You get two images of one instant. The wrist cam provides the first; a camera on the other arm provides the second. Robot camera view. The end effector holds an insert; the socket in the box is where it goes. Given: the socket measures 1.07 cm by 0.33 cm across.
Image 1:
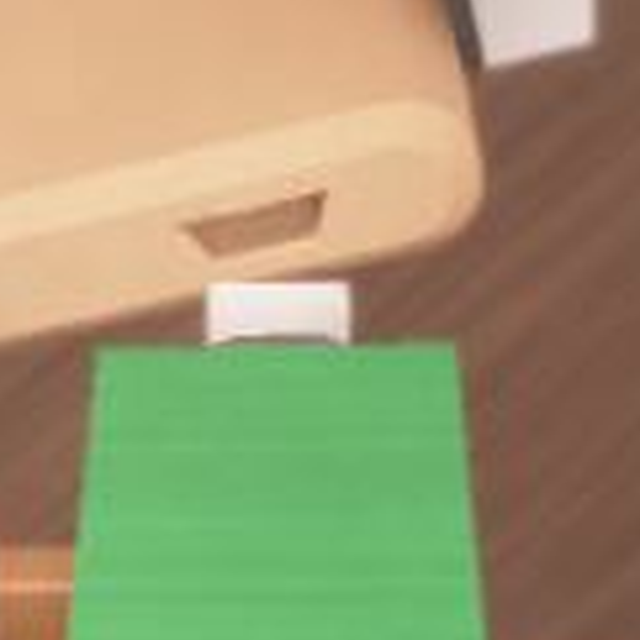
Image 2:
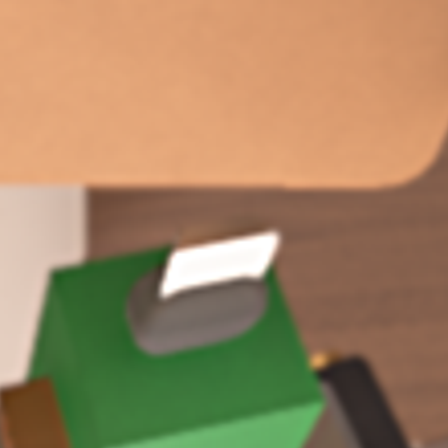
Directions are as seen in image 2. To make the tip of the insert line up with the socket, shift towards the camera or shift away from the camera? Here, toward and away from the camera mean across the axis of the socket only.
away

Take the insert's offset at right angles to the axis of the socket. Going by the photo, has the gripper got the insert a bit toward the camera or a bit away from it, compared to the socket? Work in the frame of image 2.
A bit toward the camera, 1.4 mm.

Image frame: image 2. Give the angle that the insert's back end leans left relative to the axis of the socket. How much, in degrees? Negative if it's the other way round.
2

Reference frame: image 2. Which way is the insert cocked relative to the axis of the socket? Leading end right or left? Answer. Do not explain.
right

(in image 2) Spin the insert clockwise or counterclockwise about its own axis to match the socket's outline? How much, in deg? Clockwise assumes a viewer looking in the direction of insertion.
counterclockwise, 13 degrees

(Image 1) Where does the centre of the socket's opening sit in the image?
(258, 232)

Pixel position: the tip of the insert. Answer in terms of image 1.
(279, 297)

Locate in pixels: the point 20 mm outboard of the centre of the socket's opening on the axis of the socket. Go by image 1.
(267, 393)

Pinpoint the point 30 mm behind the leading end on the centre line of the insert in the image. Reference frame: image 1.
(277, 590)

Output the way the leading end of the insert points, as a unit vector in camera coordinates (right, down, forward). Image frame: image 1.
[0.03, -0.66, 0.75]

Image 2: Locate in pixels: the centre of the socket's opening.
(223, 128)

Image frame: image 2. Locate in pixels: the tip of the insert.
(222, 231)

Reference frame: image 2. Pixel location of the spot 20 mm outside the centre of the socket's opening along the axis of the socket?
(189, 254)

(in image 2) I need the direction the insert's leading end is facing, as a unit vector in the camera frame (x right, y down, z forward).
[0.09, -0.64, -0.76]

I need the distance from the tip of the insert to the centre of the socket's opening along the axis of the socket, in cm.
1.23 cm

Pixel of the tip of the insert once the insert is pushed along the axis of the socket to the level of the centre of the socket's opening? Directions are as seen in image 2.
(246, 151)

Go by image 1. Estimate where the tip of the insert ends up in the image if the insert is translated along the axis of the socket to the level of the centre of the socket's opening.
(272, 202)
